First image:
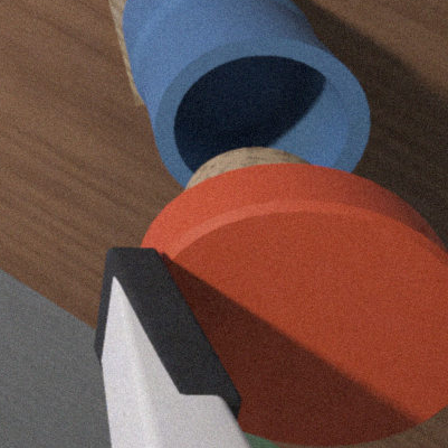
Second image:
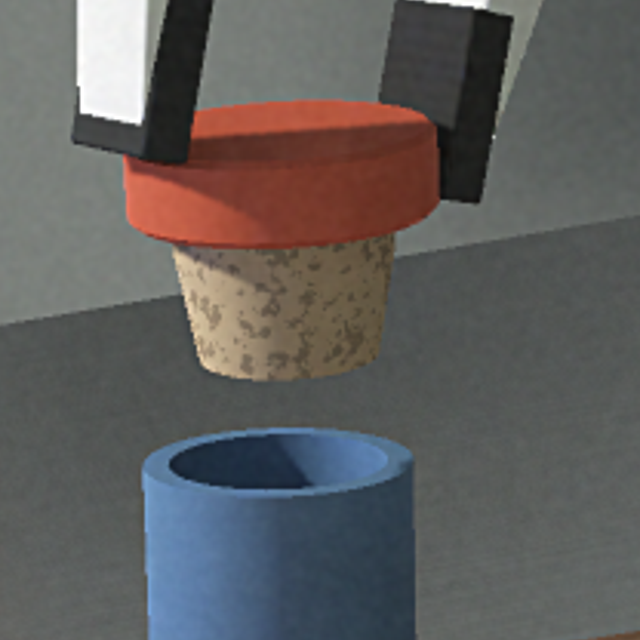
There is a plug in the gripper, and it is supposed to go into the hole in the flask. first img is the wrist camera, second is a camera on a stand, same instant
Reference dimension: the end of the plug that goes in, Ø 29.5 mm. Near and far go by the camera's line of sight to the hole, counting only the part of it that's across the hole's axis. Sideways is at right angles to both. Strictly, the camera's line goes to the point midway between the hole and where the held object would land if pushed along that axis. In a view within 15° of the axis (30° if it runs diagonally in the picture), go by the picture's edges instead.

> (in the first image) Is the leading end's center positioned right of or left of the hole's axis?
Left
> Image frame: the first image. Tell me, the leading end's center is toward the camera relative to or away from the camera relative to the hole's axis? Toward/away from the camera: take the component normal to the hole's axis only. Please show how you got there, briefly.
The first image: leading end at (256, 208), hole at (258, 128)
The second image: leading end at (289, 355), hole at (277, 461)
Let g be the gap along the axis, d the offset away from the first image's camera, and s the offset to the right in the first image
s ≈ -6.2 mm
In the first image it looks 12.2 mm out along the axis: 0.48 g + 0.88 d + 0.04 s = 12.2
In the second image it looks 14.1 mm out along the axis: 0.97 g - 0.11 d + 0.23 s = 14.1
Solving: g = 16.6 mm, d = 5.1 mm
Final answer: Away
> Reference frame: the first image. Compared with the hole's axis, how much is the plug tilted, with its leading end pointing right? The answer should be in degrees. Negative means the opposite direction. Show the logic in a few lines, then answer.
Leading end at (256, 208)
30 mm back along its center line: (299, 331)
If it were straight, that would be at (310, 328)
The difference has a component of 10.8 px left
At about 7.96 px/mm, that's 10.8 / 7.96 = 1.4 mm
Its rear end leans asin(1.4 / 30) = 3° that way, so its leading end points right
Final answer: 3
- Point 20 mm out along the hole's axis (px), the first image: (288, 182)
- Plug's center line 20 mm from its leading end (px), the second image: (282, 210)
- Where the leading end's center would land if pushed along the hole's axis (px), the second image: (292, 475)
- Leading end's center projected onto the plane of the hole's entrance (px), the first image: (235, 161)
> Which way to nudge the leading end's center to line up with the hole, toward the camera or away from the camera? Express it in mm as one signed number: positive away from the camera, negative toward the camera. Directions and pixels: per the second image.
7.8
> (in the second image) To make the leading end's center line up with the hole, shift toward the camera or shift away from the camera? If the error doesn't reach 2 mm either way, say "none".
Away
